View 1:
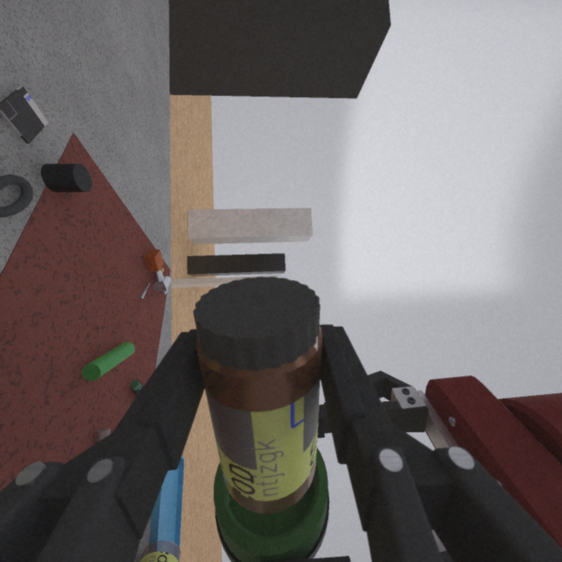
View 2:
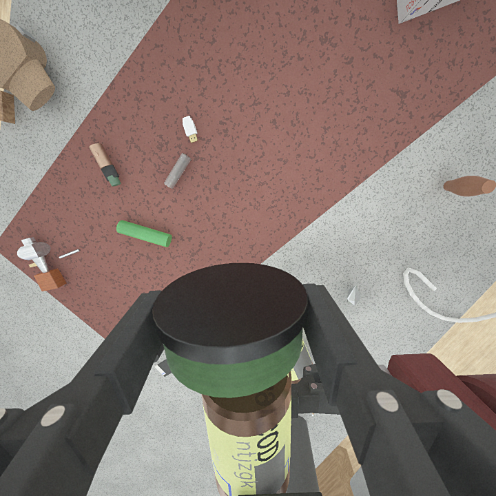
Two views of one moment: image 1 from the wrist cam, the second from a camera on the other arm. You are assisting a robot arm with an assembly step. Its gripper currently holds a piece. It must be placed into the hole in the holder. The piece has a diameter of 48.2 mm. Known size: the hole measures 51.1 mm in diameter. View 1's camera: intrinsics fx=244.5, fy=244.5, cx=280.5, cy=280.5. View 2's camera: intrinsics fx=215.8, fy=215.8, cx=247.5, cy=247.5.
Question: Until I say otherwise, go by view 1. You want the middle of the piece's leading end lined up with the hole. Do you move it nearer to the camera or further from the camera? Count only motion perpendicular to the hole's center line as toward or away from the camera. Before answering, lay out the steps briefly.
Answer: View 1: leading end at (269, 457), hole at (271, 475)
View 2: leading end at (245, 369), hole at (235, 333)
Let g be the gap along the axis, d the offset away from view 1's camera, and s the offset to the right in view 1
s ≈ -0.1 mm
In view 1 it looks 7.4 mm out along the axis: 0.47 g + 0.88 d = 7.4
In view 2 it looks 18.3 mm out along the axis: 0.76 g - 0.14 d + 0.63 s = 18.3
Solving: g = 23.4 mm, d = -4.1 mm
Answer: further
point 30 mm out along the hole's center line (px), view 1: (268, 441)
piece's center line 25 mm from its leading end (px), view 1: (267, 425)
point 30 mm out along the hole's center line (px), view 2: (238, 378)
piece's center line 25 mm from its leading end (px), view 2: (247, 403)
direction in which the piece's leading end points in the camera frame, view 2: [-0.05, -0.95, -0.32]
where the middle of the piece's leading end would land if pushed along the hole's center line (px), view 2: (243, 333)
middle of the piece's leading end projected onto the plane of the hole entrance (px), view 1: (271, 483)
